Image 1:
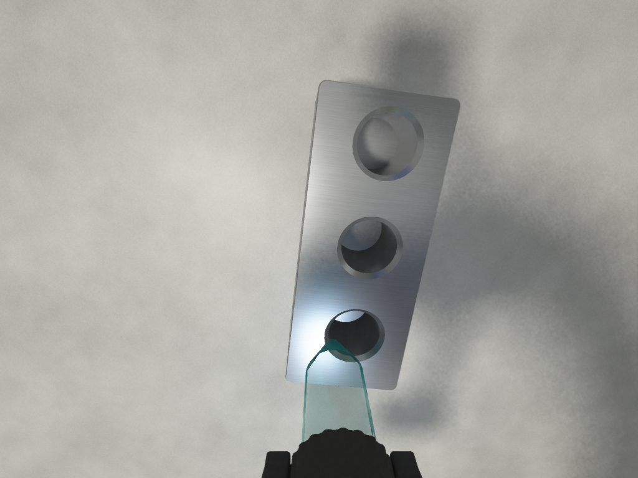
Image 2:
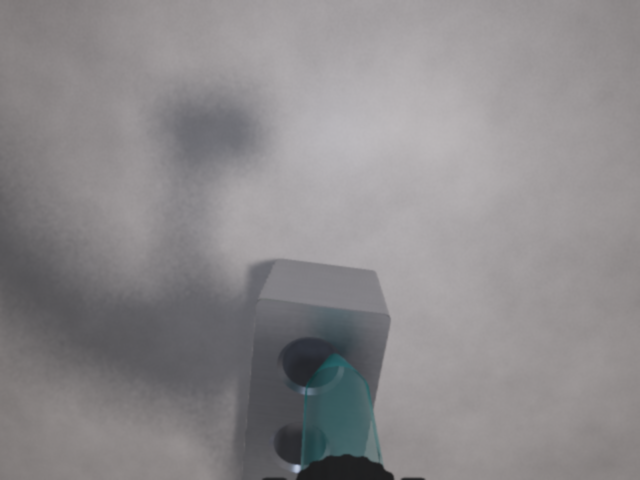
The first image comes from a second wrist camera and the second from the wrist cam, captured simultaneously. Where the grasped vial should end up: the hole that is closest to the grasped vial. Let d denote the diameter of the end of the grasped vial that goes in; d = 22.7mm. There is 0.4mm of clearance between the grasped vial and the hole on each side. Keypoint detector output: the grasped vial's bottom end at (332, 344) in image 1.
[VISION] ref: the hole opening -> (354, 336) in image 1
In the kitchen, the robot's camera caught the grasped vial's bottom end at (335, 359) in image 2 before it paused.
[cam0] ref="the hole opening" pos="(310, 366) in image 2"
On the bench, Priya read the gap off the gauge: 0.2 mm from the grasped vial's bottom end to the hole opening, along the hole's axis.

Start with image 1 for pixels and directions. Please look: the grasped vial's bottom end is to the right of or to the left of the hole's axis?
Left
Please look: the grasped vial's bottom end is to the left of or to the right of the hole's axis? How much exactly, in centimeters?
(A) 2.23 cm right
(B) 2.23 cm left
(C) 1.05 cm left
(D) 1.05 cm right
C
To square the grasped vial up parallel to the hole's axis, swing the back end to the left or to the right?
Right
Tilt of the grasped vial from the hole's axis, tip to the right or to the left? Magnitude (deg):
2° right
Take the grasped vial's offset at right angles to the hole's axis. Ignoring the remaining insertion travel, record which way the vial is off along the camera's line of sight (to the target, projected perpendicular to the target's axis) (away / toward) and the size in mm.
Away, 2.0 mm
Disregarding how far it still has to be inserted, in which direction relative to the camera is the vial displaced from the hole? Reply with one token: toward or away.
away
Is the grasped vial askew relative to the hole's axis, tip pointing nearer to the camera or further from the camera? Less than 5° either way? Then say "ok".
ok
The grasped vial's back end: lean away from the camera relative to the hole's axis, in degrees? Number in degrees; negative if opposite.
-1
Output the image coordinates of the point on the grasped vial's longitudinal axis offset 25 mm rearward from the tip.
(334, 383)
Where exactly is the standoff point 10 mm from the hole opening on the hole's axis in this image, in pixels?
(357, 349)
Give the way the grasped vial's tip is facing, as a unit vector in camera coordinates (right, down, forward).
[0.00, -0.28, 0.96]
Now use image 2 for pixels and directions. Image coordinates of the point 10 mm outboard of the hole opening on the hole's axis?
(308, 382)
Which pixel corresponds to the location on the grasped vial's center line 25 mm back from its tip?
(337, 403)
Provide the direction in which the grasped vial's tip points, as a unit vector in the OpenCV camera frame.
[0.00, -0.28, 0.96]
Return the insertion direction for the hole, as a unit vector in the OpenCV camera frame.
[0.03, -0.28, 0.96]
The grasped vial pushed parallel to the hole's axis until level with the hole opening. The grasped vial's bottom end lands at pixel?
(335, 359)
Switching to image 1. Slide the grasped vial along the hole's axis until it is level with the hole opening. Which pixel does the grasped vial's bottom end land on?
(332, 344)
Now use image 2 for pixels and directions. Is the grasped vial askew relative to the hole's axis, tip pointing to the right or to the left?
Left
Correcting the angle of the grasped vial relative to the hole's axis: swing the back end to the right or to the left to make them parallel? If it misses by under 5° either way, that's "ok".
ok
